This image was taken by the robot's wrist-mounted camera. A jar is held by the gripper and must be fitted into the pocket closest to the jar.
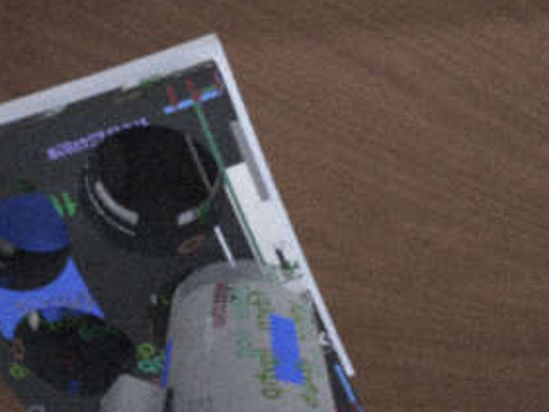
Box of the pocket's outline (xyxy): [146, 267, 281, 367]
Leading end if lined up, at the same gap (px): (218, 346)
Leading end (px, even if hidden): (242, 305)
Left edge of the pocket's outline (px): (147, 327)
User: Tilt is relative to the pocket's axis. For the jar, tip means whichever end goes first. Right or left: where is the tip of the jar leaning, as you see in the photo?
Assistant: right
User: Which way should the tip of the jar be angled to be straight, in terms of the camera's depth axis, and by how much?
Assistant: Away from the camera, 7.2°
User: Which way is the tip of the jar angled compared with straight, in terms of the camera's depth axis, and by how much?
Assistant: Toward the camera, 7.2°
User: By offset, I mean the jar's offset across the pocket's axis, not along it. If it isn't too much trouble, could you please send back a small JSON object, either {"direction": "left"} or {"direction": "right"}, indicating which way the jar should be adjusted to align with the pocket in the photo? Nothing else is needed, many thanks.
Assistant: {"direction": "left"}
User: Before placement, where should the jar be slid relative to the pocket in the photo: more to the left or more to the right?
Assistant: It should be slid more to the left.
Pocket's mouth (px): (214, 321)
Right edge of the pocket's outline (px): (281, 311)
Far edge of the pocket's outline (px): (223, 366)
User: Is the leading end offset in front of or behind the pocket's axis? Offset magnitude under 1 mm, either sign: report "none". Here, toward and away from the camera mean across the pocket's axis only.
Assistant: In front
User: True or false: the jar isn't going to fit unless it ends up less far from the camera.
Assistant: False
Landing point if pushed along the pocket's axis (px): (236, 281)
